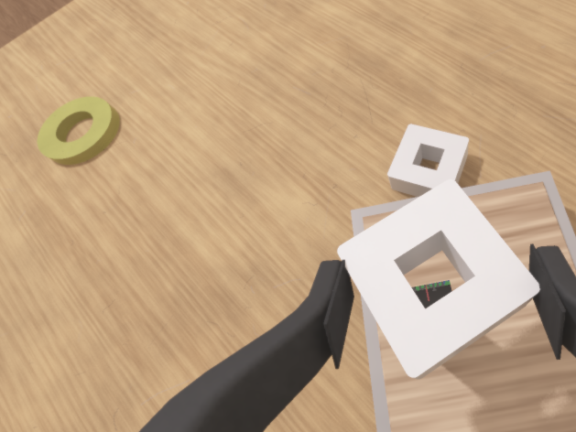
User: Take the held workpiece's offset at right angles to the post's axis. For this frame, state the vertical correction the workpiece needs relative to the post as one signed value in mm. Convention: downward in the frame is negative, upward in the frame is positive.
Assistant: -6.0 mm

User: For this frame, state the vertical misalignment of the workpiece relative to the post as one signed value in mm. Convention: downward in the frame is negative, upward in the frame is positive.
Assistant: +6.0 mm

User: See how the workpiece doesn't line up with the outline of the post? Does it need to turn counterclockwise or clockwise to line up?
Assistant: clockwise

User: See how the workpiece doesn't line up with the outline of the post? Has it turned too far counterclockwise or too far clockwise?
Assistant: counterclockwise

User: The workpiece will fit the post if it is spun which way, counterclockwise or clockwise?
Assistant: clockwise

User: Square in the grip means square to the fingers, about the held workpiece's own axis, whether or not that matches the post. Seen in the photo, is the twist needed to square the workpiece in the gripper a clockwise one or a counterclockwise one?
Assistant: It's a clockwise twist.

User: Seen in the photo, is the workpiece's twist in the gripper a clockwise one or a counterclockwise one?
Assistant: It's a counterclockwise twist.

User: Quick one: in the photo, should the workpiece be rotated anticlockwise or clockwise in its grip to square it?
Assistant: It should be rotated clockwise in its grip.

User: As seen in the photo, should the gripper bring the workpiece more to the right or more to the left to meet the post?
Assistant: It should bring it more to the left.

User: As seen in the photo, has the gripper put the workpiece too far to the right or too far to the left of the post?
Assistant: It has put it too far to the right.

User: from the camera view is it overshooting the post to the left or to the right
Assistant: to the right
